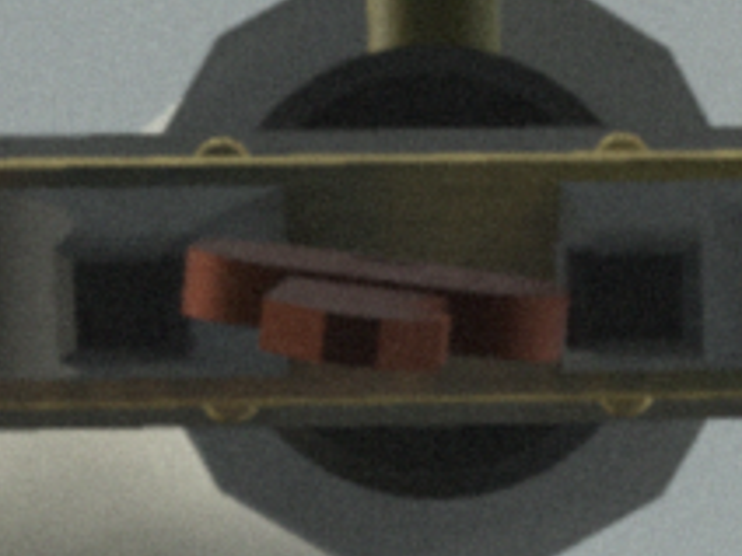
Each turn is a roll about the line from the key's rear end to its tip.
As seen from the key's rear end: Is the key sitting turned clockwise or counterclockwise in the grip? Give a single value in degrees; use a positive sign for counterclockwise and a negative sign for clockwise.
8

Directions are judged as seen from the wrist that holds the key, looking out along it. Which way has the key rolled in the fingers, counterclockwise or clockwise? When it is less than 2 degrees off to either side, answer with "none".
Counterclockwise

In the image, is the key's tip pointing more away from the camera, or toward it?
Toward

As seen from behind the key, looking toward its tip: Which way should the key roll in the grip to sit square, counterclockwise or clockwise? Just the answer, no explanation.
Clockwise

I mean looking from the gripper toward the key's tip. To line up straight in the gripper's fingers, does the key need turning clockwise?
Yes
